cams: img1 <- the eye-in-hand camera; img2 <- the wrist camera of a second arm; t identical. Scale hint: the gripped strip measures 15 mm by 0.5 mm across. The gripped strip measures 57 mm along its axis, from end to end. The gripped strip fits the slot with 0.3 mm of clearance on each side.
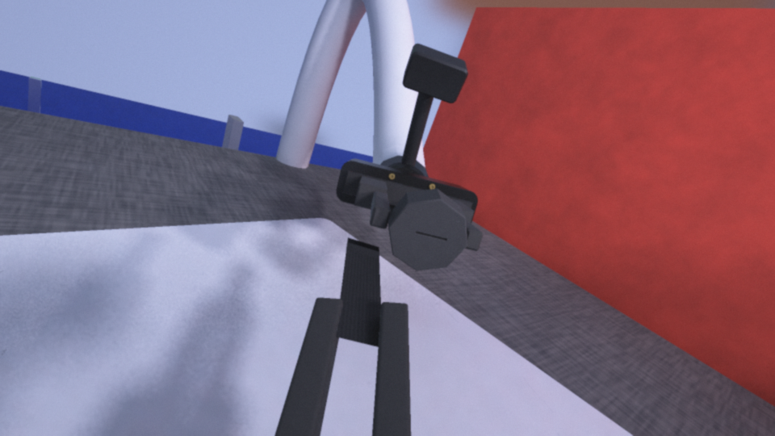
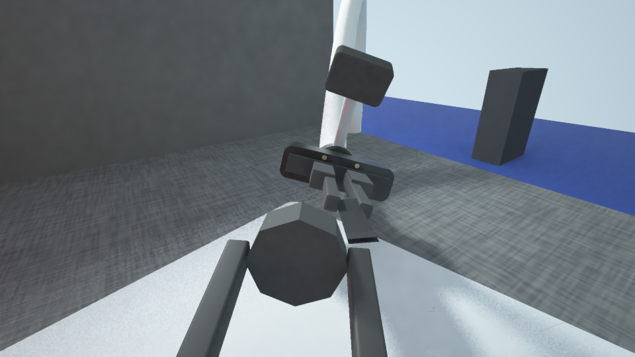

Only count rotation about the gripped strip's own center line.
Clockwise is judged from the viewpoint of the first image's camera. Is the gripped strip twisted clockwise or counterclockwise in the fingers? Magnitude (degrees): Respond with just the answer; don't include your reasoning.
Clockwise, 18°
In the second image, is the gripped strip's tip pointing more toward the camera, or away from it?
Toward
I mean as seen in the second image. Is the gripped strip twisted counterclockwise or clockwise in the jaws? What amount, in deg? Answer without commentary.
Counterclockwise, 18°
